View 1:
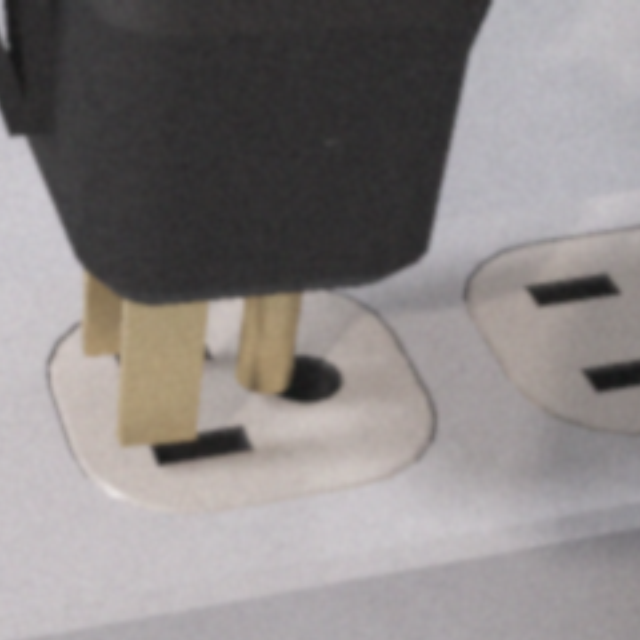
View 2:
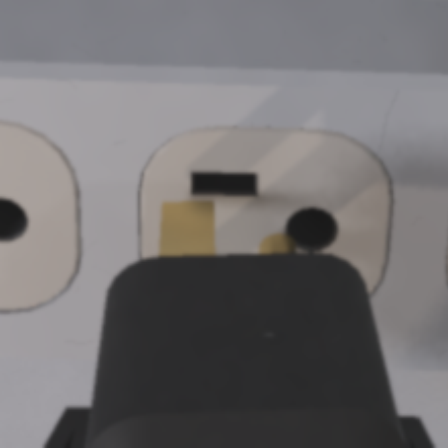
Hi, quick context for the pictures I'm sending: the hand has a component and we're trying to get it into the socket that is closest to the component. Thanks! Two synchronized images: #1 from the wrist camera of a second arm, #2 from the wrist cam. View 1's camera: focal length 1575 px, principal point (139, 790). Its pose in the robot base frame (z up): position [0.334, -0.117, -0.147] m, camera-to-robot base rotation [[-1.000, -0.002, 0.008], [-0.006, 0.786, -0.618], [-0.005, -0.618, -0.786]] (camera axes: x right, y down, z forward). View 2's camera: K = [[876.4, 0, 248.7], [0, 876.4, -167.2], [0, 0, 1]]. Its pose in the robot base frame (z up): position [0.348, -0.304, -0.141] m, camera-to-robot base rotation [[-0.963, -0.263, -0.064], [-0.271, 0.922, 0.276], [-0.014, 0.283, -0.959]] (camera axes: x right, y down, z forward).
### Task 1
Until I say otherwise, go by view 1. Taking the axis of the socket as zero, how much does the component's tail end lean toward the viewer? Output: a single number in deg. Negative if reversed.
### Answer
-3

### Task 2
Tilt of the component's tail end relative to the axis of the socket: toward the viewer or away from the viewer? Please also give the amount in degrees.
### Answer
3° away

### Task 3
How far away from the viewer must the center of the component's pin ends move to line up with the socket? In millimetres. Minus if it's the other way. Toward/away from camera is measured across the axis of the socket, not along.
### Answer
2.6

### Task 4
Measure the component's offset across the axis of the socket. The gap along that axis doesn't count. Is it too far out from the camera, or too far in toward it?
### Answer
Too far in toward the camera, 2.6 mm.

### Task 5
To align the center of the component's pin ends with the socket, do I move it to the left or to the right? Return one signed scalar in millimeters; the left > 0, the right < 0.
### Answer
-3.7

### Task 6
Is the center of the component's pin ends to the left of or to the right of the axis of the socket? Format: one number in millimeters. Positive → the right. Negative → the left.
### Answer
-3.7

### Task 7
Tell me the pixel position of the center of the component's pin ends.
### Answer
(195, 389)

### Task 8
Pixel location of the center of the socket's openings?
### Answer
(238, 389)

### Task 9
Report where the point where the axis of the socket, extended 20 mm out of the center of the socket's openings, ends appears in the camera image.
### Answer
(250, 174)

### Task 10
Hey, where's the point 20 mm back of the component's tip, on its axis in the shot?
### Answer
(216, 162)

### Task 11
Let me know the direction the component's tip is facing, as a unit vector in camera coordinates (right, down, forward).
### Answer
[-0.05, 0.65, 0.76]

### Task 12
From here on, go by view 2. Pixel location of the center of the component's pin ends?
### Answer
(229, 247)

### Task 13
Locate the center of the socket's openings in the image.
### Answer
(264, 228)

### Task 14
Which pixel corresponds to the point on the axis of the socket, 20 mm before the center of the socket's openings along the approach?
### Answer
(265, 367)

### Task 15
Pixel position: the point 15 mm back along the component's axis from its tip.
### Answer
(234, 347)

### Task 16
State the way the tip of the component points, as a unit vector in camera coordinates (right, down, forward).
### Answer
[-0.05, -0.25, 0.97]

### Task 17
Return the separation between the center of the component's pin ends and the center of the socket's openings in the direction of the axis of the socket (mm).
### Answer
1.9

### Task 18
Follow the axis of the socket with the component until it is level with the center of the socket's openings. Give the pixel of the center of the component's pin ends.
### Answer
(230, 236)

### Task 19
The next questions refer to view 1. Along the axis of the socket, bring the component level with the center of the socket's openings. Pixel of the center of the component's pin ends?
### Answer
(195, 407)

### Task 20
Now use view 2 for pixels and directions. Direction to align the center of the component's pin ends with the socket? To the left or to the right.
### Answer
right

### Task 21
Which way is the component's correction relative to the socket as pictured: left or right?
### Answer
Right
